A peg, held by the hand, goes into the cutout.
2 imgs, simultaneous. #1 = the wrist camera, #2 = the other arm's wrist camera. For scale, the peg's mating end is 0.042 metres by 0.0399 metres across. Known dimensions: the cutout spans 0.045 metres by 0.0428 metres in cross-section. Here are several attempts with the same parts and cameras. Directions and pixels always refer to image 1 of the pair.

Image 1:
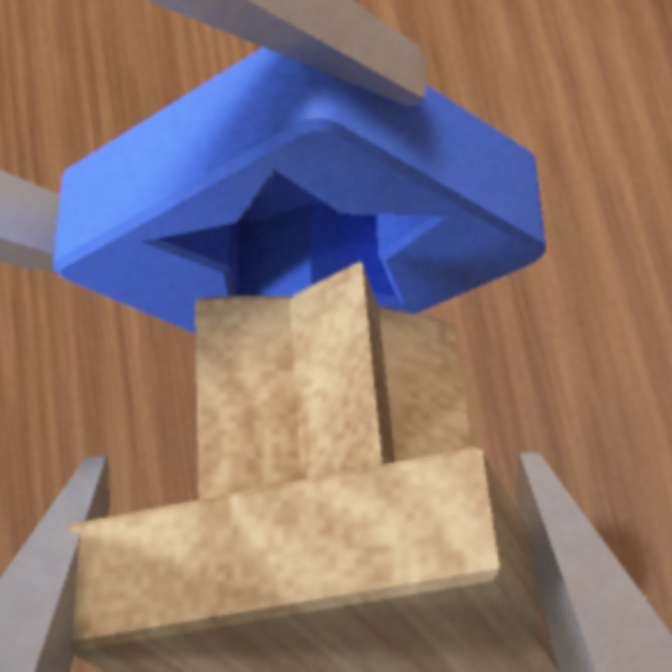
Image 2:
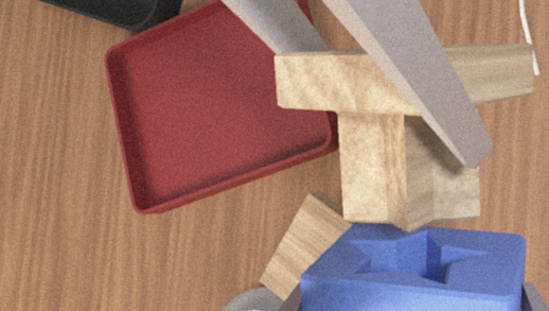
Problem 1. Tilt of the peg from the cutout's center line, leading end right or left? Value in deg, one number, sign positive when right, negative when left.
-3.2
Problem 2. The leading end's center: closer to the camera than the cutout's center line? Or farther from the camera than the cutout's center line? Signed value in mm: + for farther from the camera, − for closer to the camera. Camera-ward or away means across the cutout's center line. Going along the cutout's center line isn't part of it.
2
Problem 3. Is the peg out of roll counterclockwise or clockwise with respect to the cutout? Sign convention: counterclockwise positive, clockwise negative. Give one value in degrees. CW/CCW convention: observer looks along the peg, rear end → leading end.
-26.2
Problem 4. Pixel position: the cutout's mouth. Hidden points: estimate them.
[299, 253]
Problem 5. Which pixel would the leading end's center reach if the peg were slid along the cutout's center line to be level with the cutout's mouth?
[313, 258]
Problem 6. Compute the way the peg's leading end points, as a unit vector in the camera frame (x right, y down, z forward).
[-0.07, -0.81, 0.58]

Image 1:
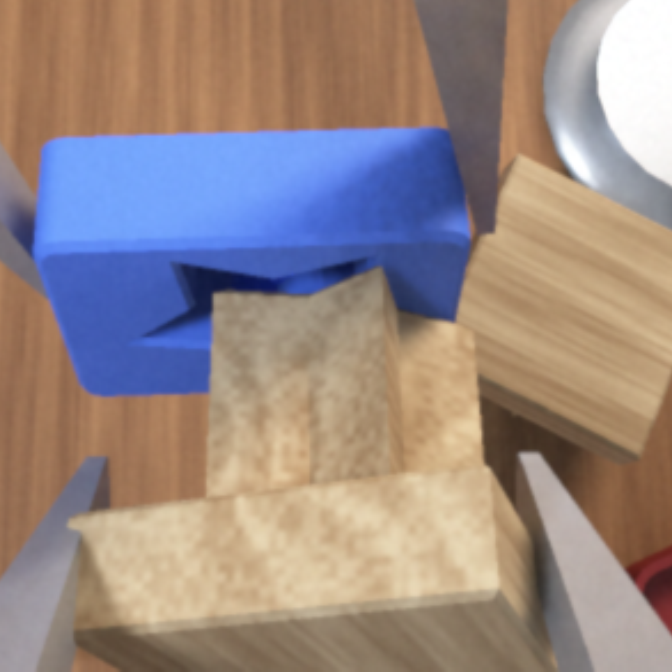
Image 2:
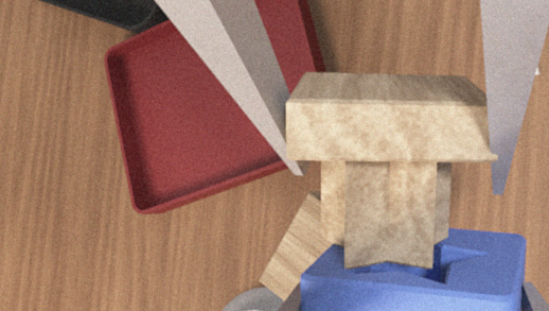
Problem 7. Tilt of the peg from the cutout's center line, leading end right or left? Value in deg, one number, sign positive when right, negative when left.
1.5
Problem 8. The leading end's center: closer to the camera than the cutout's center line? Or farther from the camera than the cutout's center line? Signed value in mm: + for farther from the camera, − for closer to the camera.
1
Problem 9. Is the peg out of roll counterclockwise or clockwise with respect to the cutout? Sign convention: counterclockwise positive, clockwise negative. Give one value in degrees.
17.7
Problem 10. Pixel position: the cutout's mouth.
[276, 319]
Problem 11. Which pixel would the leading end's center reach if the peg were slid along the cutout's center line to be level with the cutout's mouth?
[331, 319]
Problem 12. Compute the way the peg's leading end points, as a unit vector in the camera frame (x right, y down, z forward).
[-0.01, -0.83, 0.56]

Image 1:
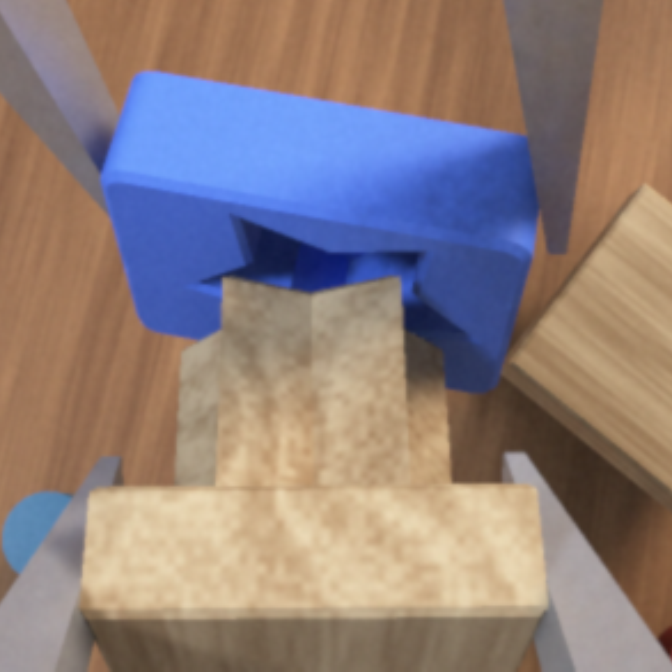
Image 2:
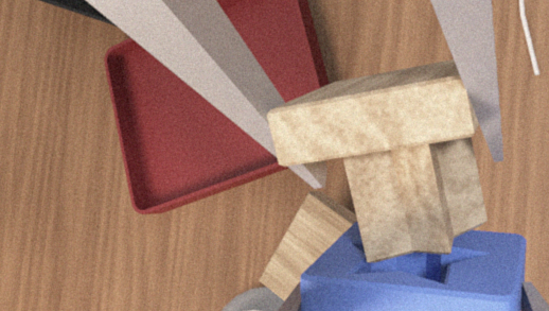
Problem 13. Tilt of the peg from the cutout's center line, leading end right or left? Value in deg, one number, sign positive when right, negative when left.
-11.9
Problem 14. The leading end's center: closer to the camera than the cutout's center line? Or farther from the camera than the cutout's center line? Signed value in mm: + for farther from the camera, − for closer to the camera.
5
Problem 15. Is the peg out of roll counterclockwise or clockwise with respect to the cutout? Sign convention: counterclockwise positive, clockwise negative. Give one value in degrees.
0.0
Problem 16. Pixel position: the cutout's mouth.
[330, 293]
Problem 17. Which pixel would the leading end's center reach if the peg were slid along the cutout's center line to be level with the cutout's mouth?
[316, 303]
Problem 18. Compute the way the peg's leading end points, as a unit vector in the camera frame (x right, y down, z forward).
[-0.01, -0.83, 0.56]

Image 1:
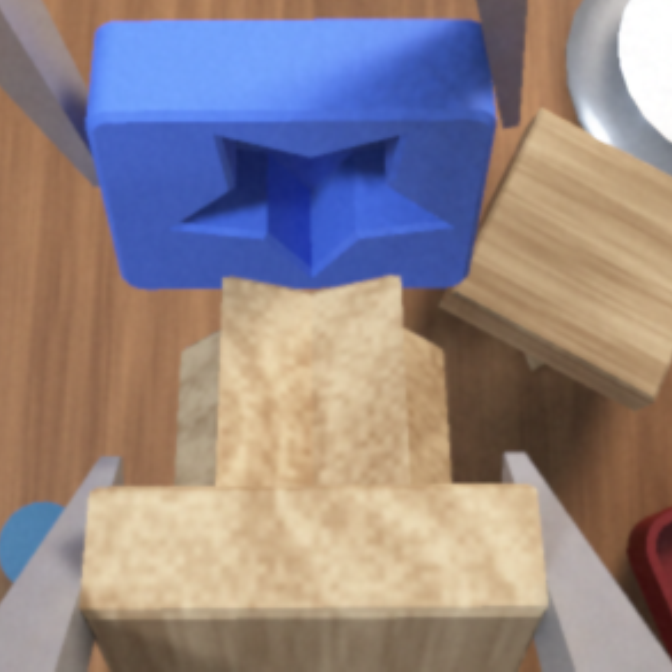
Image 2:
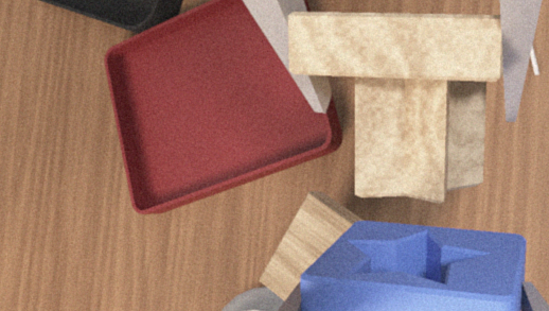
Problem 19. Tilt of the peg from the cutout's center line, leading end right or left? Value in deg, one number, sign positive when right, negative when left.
0.0
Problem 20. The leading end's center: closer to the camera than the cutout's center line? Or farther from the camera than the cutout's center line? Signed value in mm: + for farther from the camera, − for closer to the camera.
0
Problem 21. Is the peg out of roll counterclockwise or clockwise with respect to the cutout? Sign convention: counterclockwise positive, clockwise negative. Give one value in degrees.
0.0
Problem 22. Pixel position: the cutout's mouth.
[311, 204]
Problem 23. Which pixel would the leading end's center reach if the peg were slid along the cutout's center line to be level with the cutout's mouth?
[311, 204]
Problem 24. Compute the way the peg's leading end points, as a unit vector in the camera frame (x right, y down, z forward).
[-0.01, -0.83, 0.56]

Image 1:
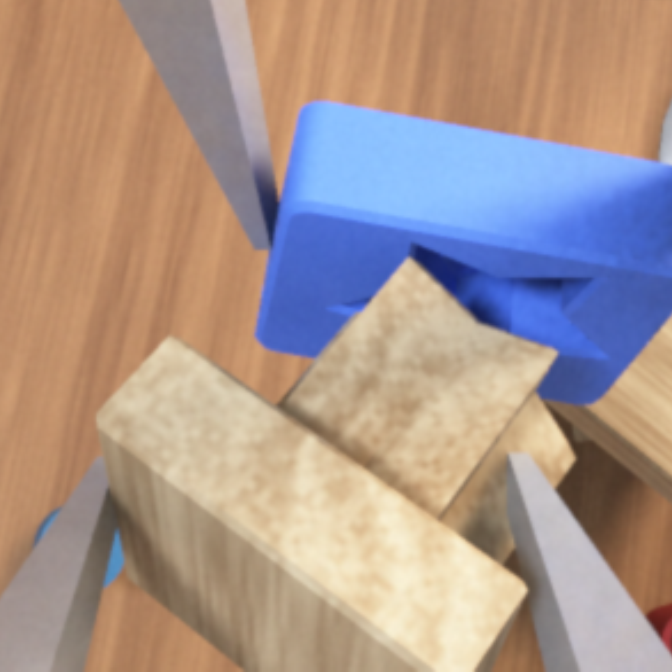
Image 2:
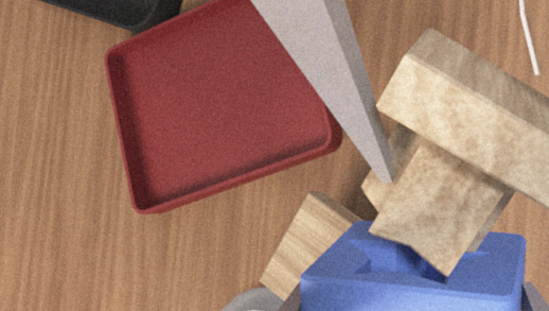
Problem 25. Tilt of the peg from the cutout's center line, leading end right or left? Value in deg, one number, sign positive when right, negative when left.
28.9
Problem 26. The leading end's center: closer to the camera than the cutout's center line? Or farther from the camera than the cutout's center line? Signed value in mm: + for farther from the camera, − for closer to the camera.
-4
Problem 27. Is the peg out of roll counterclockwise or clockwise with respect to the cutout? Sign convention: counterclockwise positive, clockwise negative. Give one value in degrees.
7.4
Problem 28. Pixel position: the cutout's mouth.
[478, 315]
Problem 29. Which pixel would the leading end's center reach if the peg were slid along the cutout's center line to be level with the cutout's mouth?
[475, 304]
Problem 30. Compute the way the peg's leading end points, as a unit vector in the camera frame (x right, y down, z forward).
[0.60, -0.62, 0.50]

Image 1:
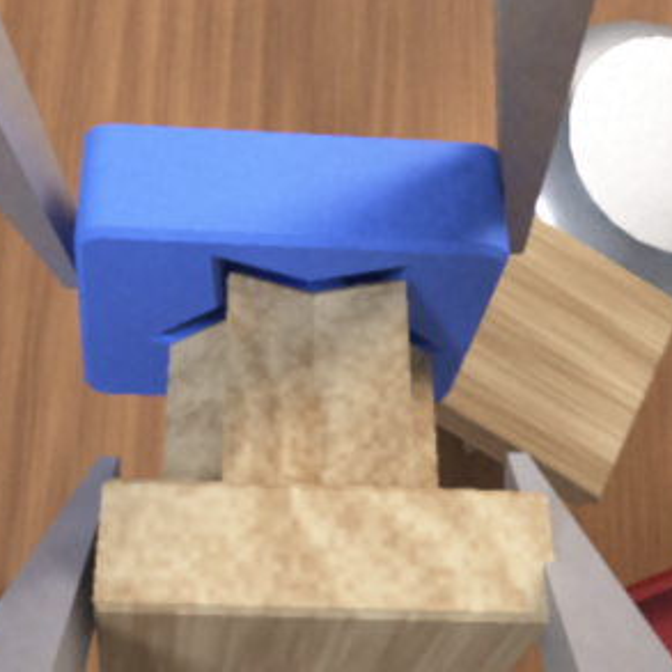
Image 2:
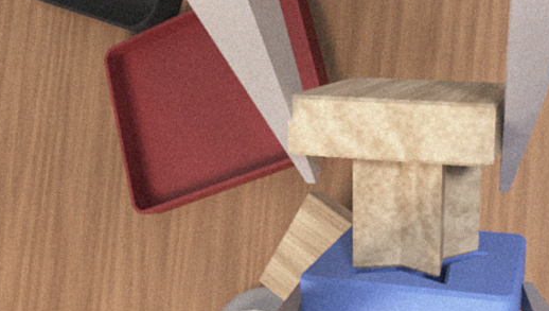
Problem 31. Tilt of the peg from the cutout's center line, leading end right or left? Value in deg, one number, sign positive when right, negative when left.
0.1
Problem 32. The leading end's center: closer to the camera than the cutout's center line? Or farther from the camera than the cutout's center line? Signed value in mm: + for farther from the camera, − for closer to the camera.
0
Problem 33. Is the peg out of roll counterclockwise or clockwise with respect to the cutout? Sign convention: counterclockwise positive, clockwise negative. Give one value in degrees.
0.0
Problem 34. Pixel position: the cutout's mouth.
[300, 323]
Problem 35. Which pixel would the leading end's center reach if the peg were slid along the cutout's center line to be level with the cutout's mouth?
[305, 324]
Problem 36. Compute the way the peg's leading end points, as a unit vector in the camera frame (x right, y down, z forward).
[0.00, -0.82, 0.57]
